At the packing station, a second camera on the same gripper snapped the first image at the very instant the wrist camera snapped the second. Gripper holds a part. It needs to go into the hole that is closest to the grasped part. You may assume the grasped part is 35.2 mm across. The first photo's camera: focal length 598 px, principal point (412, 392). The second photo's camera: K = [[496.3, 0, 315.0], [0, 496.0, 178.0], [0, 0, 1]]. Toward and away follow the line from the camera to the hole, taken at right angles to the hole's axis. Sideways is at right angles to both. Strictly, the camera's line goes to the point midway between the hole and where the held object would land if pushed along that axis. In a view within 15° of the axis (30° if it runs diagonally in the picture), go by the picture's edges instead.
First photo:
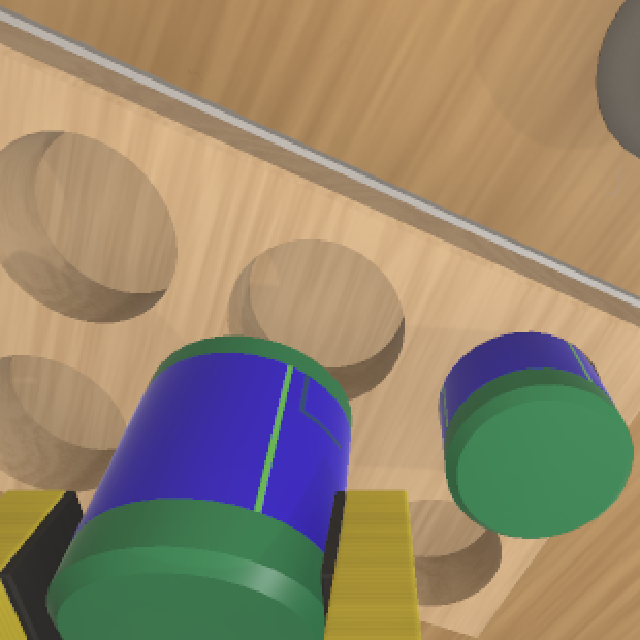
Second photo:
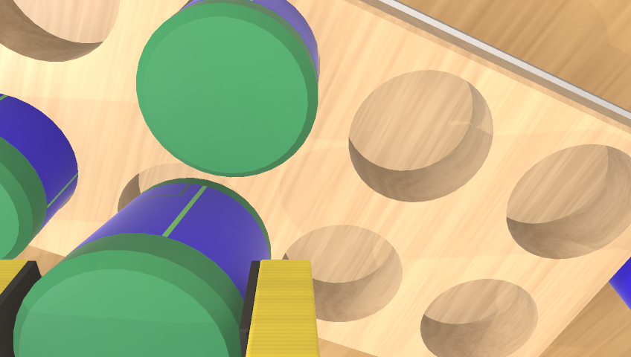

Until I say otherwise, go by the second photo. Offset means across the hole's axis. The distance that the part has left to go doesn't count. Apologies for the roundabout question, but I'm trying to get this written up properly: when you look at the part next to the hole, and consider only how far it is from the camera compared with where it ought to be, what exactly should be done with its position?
Move it farther from the camera
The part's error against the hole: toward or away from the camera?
Toward
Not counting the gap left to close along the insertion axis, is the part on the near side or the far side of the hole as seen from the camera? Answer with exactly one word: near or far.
near
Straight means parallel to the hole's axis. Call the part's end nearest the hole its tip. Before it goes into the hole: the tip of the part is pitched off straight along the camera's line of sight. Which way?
Away from the lens
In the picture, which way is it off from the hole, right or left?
right
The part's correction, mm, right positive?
-5.1 mm
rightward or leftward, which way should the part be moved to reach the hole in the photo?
leftward
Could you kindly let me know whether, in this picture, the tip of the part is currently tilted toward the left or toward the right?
The tip is tilted toward the right.
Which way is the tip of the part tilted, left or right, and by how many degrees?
Right, 5.8 degrees
